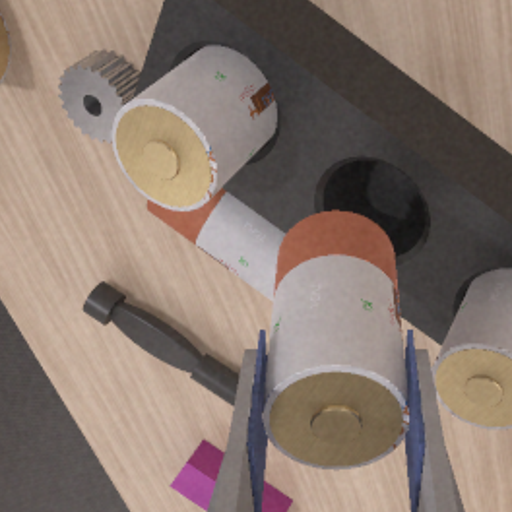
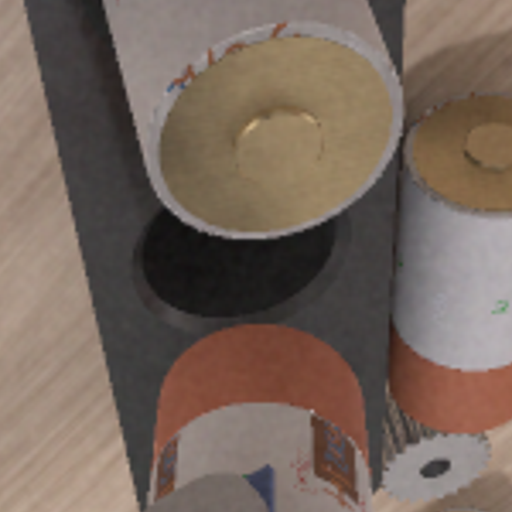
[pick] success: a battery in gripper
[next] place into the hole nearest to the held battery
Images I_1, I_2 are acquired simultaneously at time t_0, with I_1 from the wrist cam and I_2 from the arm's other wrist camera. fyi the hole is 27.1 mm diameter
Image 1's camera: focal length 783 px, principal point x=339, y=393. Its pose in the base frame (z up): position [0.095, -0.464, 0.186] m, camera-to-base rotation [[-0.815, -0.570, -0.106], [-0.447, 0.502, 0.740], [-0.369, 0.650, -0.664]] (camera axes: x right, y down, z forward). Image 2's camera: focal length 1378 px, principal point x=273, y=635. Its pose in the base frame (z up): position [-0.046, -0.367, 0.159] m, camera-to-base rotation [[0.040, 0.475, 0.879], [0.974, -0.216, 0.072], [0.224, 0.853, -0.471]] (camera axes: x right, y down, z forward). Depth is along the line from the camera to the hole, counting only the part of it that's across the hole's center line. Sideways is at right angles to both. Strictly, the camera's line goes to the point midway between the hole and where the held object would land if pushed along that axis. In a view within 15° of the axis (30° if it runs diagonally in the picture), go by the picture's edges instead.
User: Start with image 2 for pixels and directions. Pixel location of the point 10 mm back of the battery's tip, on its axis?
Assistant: x=260, y=459
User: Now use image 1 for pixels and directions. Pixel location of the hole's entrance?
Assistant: x=370, y=214
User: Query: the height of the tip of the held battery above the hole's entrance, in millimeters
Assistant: 26 mm
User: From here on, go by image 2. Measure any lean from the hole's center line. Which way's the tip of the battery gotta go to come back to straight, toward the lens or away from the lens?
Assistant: Toward
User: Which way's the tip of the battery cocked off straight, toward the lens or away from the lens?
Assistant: Away
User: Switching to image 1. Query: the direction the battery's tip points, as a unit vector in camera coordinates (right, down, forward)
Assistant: [0.00, -0.68, 0.73]
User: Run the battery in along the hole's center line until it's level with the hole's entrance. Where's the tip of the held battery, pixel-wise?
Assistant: x=375, y=204
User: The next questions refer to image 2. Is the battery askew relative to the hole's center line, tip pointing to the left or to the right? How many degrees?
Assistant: Right, 9 degrees
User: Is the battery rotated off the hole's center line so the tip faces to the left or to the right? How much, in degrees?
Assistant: Right, 9 degrees
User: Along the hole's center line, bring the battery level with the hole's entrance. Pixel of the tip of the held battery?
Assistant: x=218, y=263
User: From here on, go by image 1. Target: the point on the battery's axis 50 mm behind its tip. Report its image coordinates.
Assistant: x=336, y=422
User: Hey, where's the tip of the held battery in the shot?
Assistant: x=336, y=261
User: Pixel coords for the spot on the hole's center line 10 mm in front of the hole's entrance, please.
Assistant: x=356, y=235
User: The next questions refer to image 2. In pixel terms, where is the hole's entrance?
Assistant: x=242, y=256
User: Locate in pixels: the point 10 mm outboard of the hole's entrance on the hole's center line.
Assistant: x=258, y=311
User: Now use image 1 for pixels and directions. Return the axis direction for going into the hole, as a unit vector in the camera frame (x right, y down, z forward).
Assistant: [0.37, -0.65, 0.66]
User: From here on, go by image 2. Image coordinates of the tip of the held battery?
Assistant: x=261, y=412
